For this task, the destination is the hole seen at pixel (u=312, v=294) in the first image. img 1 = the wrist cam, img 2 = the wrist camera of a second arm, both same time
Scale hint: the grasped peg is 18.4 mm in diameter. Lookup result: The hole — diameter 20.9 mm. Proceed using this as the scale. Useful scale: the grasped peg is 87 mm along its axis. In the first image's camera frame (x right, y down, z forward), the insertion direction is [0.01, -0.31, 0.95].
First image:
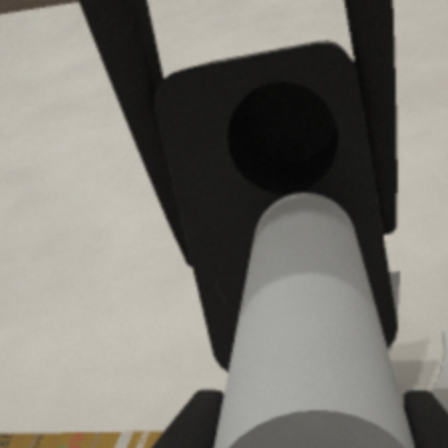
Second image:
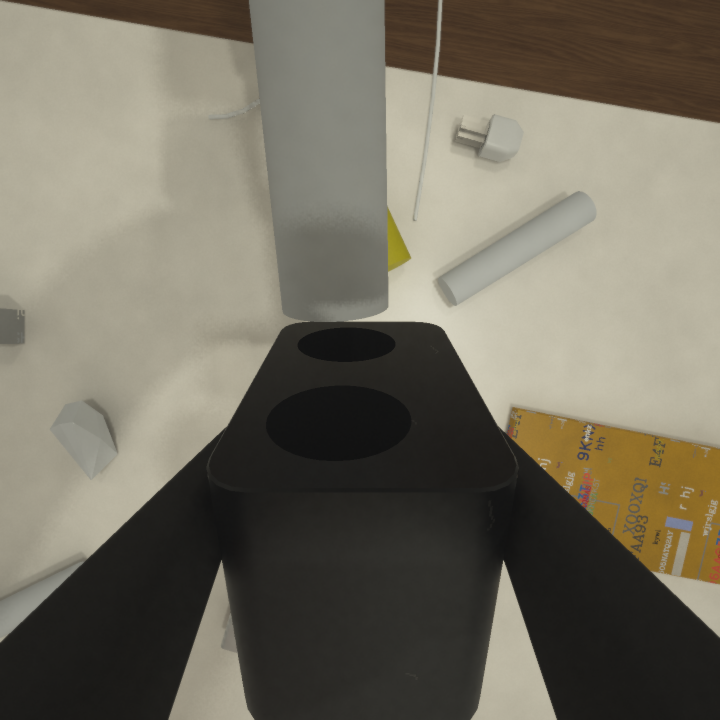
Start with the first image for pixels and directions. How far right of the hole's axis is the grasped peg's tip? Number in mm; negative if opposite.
-2.2
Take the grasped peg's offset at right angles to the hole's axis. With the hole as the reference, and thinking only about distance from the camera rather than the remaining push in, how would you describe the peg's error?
Closer to the camera than the target
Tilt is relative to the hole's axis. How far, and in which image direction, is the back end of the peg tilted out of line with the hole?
2° to the right
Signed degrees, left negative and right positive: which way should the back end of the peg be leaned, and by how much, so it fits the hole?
-2°
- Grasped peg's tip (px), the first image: (305, 243)
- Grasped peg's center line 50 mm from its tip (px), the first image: (309, 344)
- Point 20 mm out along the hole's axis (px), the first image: (310, 328)
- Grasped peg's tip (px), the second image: (335, 306)
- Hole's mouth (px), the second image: (346, 342)
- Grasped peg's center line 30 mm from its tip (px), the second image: (323, 110)
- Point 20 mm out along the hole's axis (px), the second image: (345, 247)
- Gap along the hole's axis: 11.6 mm
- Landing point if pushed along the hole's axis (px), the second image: (337, 367)
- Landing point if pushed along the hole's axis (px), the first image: (306, 228)
